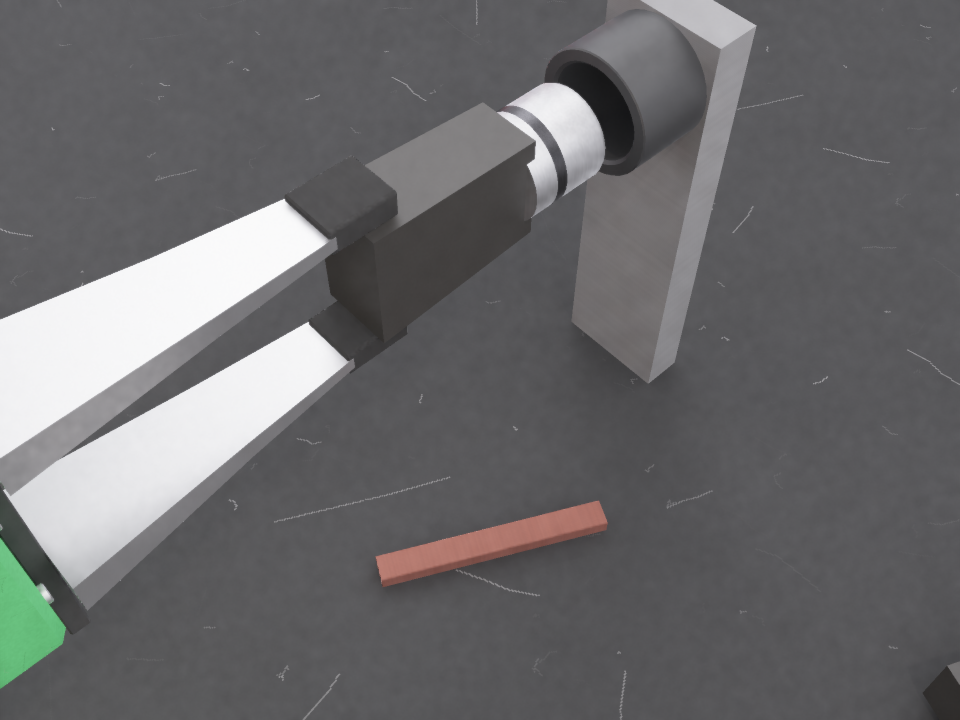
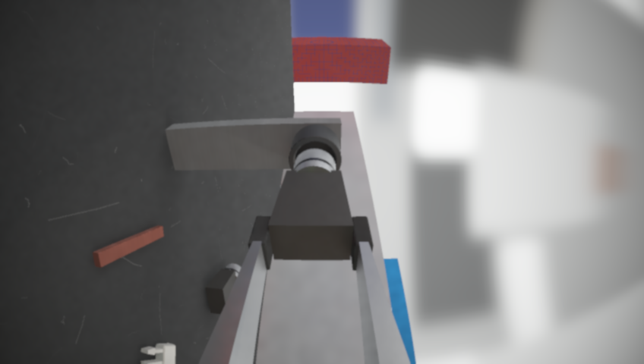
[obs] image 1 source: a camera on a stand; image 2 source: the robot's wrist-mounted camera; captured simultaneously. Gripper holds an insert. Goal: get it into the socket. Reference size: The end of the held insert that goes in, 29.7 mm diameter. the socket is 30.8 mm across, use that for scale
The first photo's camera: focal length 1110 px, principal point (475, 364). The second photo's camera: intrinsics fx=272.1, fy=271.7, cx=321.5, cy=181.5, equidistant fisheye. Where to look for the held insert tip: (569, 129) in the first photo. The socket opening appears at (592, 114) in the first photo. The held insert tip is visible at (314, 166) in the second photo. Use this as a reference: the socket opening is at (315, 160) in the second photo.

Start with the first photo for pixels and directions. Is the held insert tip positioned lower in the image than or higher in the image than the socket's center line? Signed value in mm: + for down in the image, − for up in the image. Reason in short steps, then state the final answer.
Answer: Leading end at (569, 129), socket at (592, 114)
Gap along the axis ≈ 9.4 mm
Pushed straight in, it lands at (592, 114)
Its miss has a component of 0.0 px up in the image
Scale that way ≈ 3.5 px/mm
Offset = 0.0 / 3.5 = 0.0 mm
Answer: 0.0

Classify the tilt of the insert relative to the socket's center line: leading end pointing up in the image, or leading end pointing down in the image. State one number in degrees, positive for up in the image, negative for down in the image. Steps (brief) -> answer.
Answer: Leading end at (569, 129)
50 mm back along its center line: (437, 214)
If it were straight, that would be at (437, 214)
The difference has a component of 0.0 px down in the image
At about 3.78 px/mm, that's 0.0 / 3.78 = 0.0 mm
Its rear end leans asin(0.0 / 50) = 0° that way
Answer: 0
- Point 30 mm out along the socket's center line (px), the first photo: (517, 162)
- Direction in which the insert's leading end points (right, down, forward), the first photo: [0.74, -0.54, 0.40]
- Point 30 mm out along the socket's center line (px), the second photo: (314, 181)
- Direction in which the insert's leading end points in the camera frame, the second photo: [0.00, -0.51, 0.86]
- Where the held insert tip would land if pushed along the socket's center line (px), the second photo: (315, 160)

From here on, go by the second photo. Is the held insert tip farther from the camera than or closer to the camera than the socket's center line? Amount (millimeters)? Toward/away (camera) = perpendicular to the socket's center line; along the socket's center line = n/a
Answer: 0.0 mm
